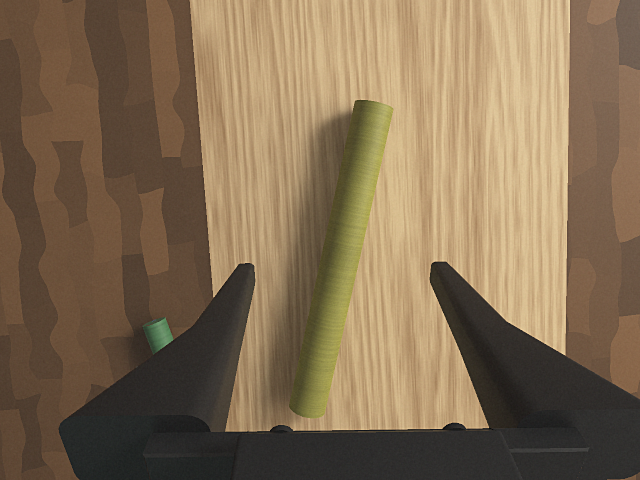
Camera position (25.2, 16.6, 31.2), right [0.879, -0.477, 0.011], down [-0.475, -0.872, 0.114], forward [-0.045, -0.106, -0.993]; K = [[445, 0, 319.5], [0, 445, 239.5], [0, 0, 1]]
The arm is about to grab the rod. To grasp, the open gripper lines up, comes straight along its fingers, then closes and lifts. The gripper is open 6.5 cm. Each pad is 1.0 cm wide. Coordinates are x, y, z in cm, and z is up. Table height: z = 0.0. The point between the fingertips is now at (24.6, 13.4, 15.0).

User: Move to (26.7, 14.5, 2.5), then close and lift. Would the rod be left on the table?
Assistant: Yes.

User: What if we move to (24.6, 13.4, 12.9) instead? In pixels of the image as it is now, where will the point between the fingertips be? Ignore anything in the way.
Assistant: (339, 262)

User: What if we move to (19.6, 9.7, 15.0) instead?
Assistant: (273, 417)

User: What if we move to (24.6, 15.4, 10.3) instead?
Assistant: (317, 218)

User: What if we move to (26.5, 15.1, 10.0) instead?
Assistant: (354, 204)
